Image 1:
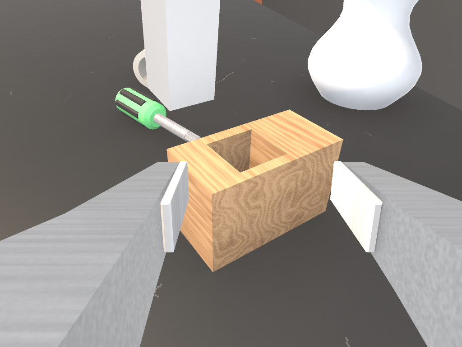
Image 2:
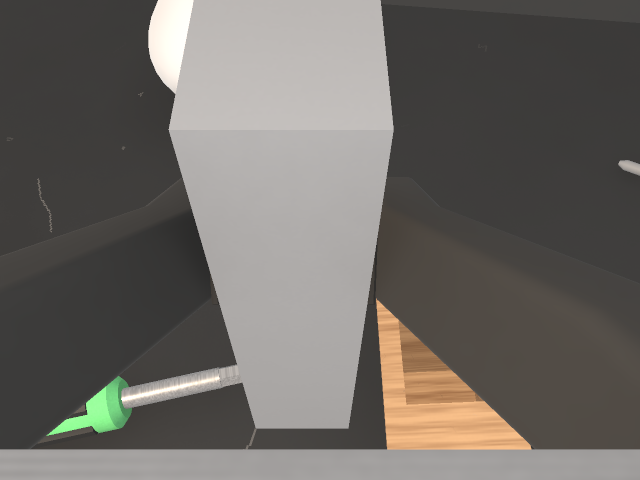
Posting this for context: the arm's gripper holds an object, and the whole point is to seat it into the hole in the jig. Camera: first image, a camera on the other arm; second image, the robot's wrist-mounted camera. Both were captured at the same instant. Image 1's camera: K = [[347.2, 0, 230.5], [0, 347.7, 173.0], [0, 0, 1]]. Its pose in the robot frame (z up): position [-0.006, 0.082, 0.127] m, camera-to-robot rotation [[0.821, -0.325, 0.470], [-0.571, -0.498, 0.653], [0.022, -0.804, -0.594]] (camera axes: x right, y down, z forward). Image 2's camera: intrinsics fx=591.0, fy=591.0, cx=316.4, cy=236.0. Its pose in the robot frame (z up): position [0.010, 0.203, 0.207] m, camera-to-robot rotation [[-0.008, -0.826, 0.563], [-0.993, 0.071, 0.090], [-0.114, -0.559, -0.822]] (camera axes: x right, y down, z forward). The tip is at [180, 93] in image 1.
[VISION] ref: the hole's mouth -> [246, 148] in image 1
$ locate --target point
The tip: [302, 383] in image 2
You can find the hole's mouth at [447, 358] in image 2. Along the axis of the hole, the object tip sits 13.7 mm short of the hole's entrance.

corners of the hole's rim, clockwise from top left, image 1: [206, 144], [251, 129], [287, 153], [240, 172]
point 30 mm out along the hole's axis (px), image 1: [250, 83]
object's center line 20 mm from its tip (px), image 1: [180, 52]
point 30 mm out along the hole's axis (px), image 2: [455, 310]
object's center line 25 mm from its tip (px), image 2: [300, 344]
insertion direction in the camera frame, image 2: [0.11, 0.56, 0.82]
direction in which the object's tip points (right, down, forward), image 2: [0.00, 0.56, 0.83]
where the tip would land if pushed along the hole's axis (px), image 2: [309, 400]
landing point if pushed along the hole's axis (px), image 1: [182, 119]
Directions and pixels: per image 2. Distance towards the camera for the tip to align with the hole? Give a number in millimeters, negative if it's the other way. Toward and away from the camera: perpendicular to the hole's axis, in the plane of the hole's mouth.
-10.1
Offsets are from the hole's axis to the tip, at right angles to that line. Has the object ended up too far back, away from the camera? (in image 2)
No
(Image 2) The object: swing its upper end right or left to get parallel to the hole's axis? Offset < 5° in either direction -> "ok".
left
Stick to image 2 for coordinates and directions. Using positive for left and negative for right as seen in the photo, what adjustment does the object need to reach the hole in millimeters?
-39.8 mm
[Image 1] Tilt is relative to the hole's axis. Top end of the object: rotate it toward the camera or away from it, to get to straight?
Away
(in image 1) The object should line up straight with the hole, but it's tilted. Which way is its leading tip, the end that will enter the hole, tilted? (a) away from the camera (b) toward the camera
a
